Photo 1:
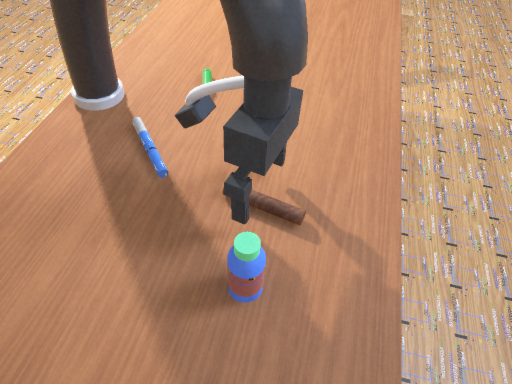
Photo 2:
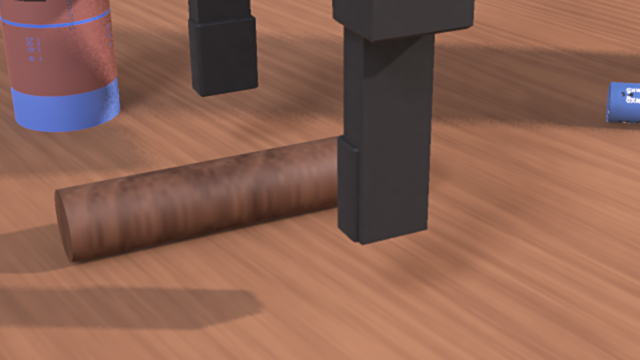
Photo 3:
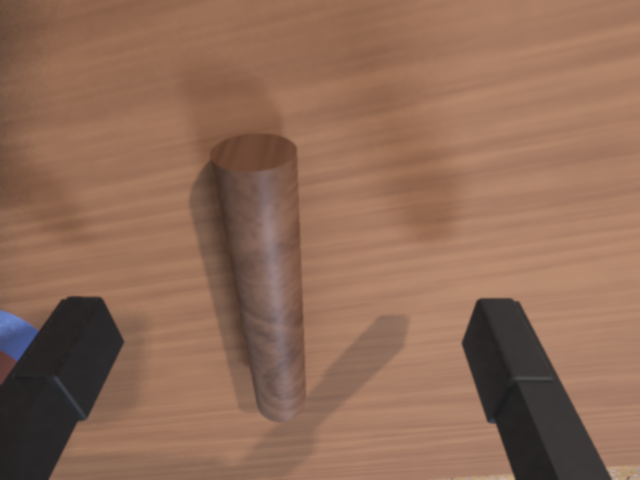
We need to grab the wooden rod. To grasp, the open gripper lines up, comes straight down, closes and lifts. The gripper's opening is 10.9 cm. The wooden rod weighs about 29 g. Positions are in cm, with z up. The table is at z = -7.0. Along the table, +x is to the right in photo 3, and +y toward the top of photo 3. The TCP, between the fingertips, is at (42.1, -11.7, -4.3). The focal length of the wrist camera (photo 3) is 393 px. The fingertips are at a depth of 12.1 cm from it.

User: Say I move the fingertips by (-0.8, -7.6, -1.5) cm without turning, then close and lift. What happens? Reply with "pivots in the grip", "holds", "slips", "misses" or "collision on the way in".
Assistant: holds

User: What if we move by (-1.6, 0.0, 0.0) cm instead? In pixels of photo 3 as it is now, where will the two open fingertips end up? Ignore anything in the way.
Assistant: (62, 320) and (414, 321)
